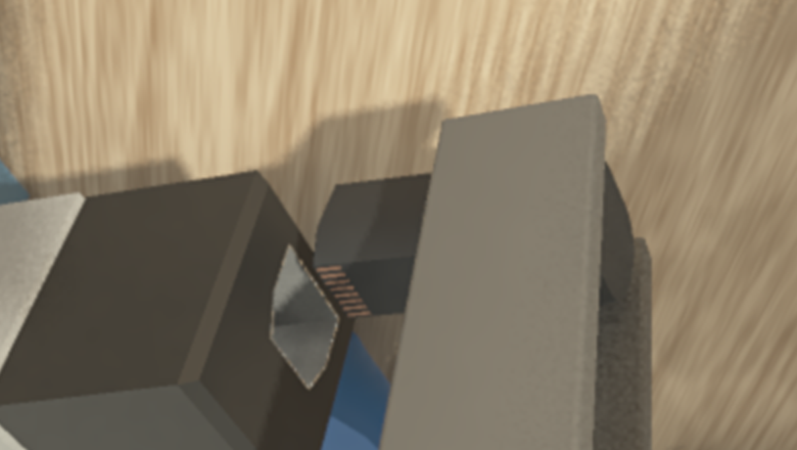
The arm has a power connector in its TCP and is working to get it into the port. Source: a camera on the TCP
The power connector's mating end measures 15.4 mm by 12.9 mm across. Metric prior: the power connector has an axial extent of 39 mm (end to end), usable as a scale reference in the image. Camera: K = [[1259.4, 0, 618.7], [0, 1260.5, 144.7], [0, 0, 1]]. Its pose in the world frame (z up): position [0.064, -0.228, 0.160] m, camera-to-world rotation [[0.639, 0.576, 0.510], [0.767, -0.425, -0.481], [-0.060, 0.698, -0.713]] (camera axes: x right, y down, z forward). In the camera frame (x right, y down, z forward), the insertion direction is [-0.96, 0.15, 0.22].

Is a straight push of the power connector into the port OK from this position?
Not yet. Tilt the power connector's back end 5° to the far side, pivoting on its leading end. Move the power connector 8.2 mm toward the bottom of the picture and 0.7 mm to the near side. Then guide it straight in.

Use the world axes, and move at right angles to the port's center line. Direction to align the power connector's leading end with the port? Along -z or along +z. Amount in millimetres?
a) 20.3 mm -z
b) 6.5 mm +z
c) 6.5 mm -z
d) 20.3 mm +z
b

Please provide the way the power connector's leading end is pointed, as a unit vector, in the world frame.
[-0.38, -0.92, -0.08]

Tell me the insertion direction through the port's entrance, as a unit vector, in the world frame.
[-0.42, -0.91, 0.00]

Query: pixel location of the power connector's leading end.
(343, 257)

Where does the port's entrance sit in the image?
(302, 322)

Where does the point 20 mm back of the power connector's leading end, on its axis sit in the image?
(475, 243)

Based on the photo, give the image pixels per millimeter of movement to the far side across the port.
3.5

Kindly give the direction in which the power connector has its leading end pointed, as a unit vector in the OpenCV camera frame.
[-0.94, 0.12, 0.31]

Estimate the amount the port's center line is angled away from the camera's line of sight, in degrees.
62

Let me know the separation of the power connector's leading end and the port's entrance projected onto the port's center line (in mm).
6.9

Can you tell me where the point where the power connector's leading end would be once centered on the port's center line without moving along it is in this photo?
(348, 316)

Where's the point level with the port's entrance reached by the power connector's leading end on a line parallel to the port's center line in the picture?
(298, 263)

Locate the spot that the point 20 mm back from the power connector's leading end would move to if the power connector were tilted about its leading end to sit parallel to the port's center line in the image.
(480, 238)
